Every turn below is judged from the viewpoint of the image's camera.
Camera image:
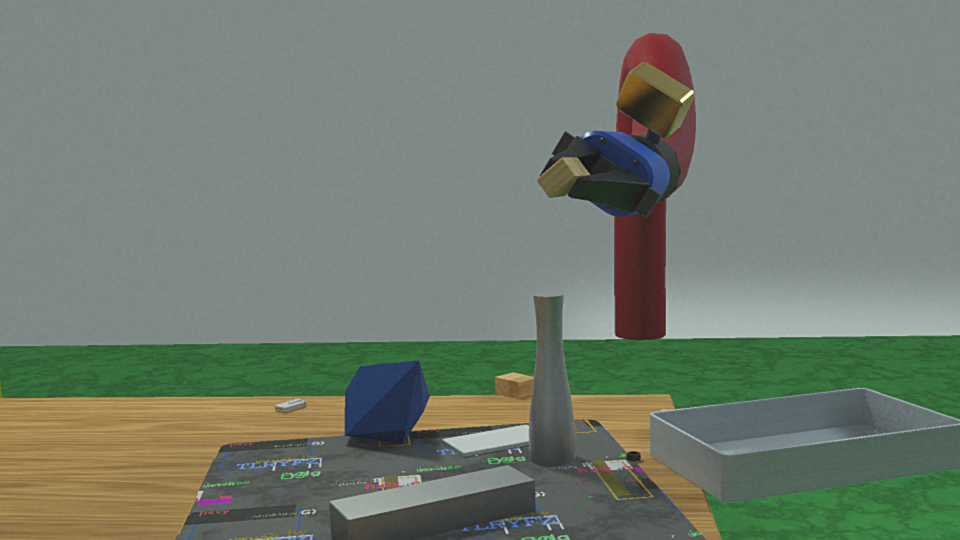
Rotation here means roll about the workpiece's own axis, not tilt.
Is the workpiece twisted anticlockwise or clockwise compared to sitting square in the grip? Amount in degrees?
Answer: 19° clockwise
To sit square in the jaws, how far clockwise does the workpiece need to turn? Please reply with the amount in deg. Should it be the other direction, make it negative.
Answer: -19
